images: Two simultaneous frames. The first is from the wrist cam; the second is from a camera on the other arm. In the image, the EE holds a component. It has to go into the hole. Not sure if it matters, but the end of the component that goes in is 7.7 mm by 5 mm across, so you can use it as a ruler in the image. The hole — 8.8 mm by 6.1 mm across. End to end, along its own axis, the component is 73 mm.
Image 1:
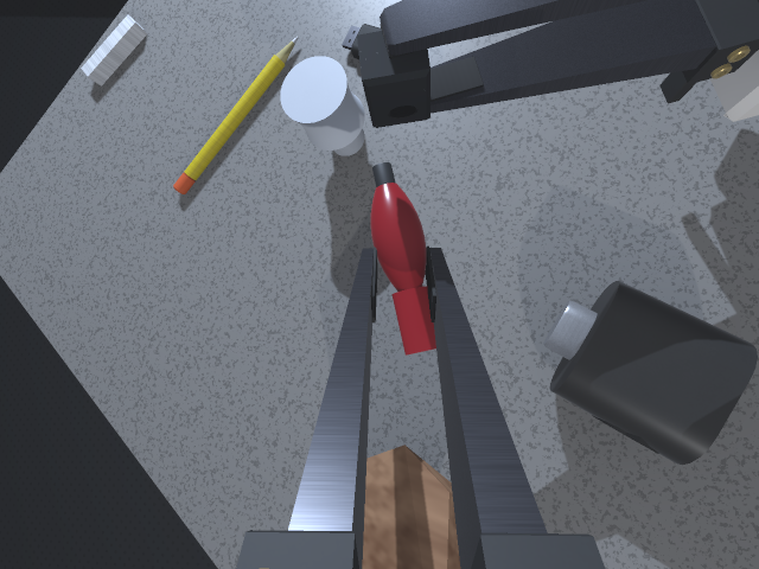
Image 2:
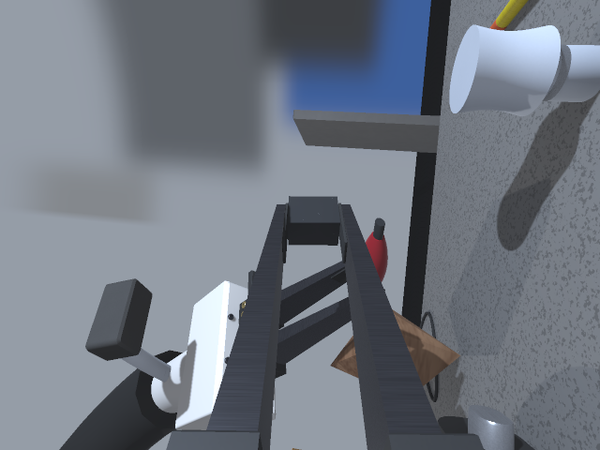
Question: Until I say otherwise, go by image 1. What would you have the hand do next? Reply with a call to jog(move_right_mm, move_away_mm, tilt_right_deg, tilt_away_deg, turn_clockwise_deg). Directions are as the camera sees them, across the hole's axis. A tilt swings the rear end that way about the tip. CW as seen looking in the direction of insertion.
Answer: jog(9.5, -31.5, -6, 0, -4)

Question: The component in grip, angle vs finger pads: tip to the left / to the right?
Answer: left

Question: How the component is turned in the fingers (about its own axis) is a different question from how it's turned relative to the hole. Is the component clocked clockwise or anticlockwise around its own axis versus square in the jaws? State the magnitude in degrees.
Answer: 1 deg anticlockwise

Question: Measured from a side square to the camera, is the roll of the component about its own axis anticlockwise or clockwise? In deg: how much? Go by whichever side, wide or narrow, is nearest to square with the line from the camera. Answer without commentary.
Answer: 4 deg clockwise
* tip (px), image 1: (381, 165)
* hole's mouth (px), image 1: (402, 112)
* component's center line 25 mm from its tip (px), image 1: (395, 225)
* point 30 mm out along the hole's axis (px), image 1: (414, 201)
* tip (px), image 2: (380, 221)
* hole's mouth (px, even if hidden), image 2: (321, 234)
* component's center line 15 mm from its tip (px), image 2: (376, 243)
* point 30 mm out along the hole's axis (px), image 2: (319, 272)
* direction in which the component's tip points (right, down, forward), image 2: [-0.01, -0.80, -0.60]
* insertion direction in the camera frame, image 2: [-0.01, -0.73, -0.68]
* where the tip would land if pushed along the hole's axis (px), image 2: (380, 220)
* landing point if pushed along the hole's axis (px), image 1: (381, 163)

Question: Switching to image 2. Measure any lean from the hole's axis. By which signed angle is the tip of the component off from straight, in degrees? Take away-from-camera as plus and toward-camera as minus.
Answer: +6°

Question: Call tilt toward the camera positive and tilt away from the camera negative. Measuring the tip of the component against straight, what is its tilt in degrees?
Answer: -6°

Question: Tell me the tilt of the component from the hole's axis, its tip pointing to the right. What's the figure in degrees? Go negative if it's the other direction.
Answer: -1
